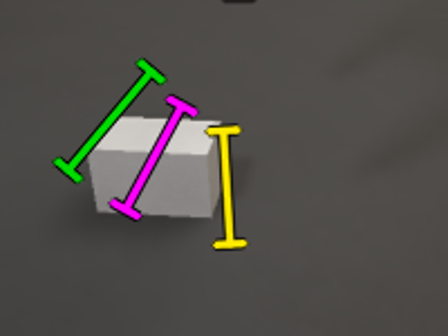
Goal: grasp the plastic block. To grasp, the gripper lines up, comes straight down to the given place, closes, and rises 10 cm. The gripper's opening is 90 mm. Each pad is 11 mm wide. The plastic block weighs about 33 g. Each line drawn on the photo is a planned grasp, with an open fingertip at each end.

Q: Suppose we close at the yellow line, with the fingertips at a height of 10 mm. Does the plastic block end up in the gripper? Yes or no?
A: No
